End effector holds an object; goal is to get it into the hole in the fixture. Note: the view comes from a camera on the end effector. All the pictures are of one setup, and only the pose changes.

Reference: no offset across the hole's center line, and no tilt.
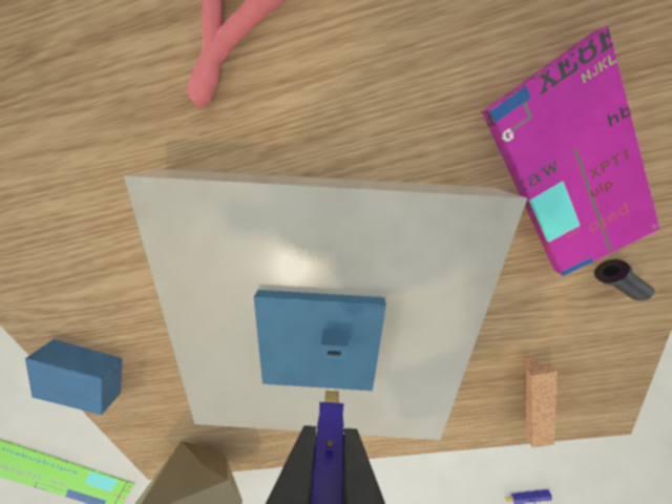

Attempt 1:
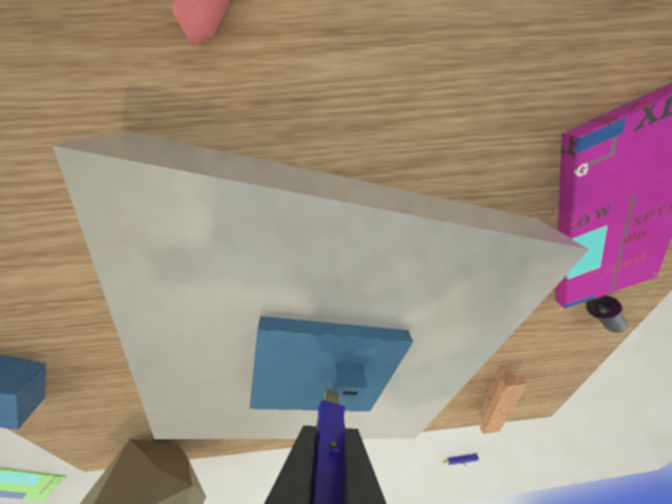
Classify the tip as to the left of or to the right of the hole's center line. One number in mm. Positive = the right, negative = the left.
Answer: -6.3
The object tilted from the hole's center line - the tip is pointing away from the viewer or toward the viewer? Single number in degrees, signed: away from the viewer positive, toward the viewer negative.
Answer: 10
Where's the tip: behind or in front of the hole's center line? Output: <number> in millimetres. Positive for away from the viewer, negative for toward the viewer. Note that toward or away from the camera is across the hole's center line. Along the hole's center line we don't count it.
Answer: -3.4

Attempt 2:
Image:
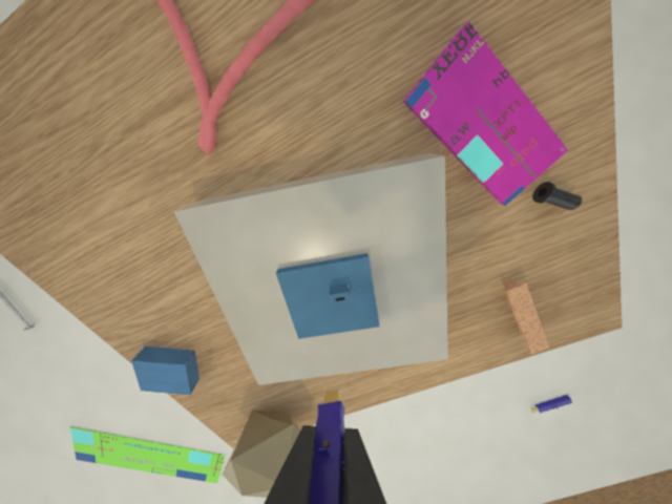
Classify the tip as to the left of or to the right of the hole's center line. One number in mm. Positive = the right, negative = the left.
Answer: -3.5
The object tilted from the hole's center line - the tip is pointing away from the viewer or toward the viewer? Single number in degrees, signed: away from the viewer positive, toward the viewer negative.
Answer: 1
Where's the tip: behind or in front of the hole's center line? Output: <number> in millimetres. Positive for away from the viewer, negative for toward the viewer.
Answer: -4.8

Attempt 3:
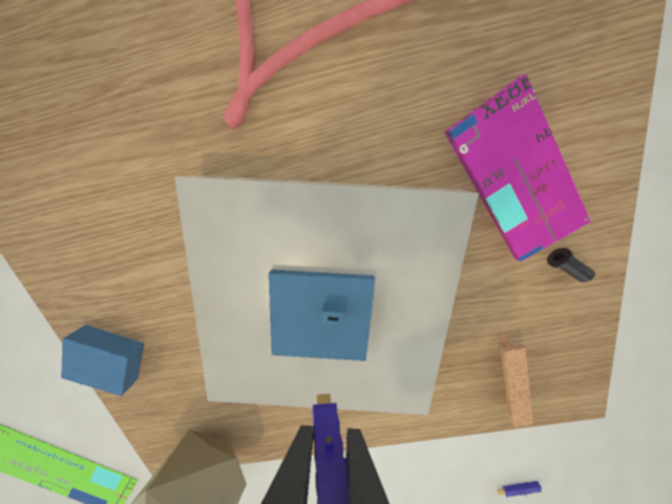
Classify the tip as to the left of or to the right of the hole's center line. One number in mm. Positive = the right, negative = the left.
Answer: -1.7
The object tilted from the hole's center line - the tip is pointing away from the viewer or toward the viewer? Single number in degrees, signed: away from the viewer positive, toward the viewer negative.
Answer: 3
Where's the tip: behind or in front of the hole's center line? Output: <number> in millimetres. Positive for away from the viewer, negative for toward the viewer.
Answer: 3.5

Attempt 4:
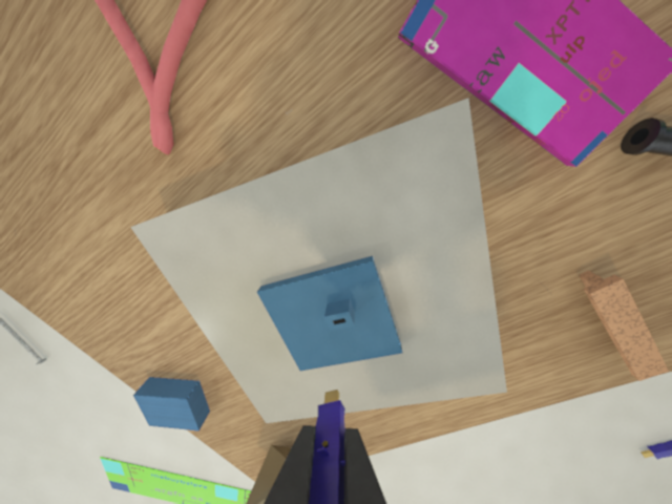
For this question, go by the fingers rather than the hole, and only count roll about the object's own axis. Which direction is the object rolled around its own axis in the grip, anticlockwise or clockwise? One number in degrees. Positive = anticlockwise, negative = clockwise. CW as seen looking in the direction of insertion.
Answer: 24
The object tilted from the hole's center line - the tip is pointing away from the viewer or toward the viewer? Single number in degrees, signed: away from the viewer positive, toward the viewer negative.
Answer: 1
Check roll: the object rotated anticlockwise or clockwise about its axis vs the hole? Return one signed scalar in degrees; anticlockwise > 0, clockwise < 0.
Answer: 2
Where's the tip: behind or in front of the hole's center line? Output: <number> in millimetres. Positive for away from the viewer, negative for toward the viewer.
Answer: 10.0

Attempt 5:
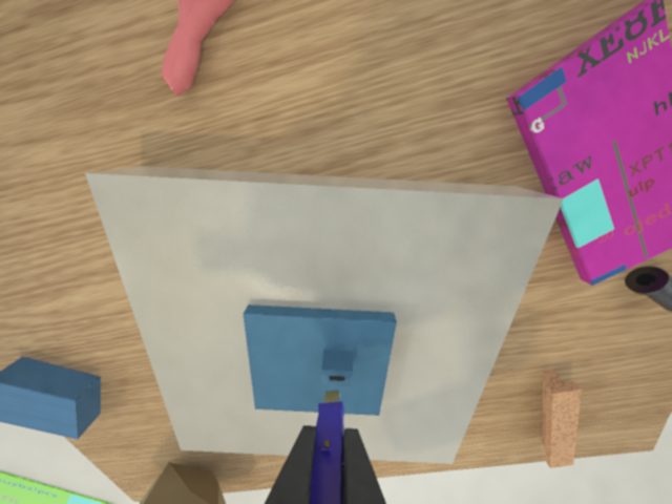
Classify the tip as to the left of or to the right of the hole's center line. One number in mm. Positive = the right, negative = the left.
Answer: -1.6
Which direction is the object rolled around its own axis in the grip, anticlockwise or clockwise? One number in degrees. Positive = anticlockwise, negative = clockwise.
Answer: 13
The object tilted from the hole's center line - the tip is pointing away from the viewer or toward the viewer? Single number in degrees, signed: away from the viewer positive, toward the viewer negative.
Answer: 0
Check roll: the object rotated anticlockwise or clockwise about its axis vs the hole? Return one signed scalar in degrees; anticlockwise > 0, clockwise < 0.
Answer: 13
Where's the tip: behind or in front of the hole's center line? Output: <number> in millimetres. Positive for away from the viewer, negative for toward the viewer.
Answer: 2.7

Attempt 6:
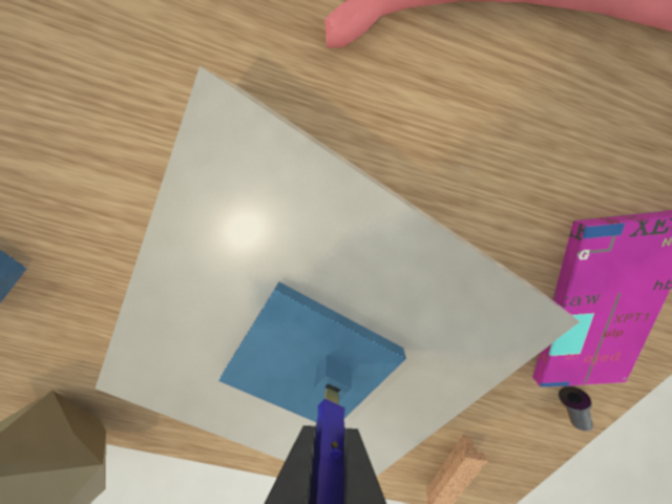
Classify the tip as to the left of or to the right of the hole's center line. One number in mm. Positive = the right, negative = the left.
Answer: -0.2
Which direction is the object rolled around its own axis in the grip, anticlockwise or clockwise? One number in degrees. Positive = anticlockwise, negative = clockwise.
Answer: -29
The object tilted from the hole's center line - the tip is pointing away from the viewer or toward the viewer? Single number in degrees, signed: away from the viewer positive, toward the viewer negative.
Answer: 0
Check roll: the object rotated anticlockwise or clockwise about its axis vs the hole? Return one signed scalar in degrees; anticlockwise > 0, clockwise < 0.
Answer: 0
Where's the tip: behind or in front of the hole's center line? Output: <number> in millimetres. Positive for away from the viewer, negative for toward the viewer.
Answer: 0.0

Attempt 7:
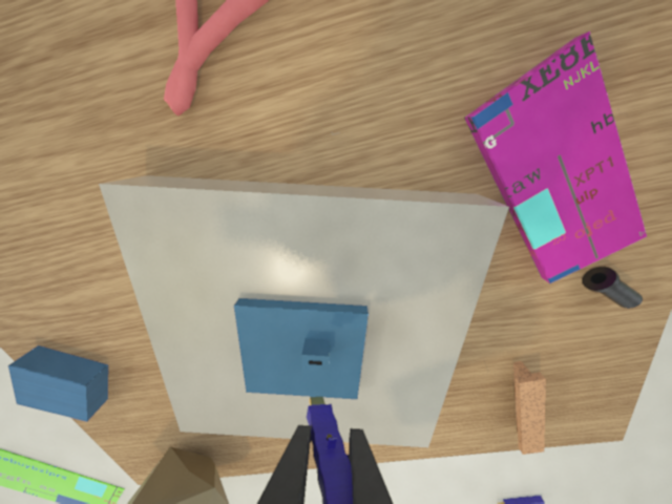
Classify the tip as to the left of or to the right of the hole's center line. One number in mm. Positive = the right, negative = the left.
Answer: 2.0
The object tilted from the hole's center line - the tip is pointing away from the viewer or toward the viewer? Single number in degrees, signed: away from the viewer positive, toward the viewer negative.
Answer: 14
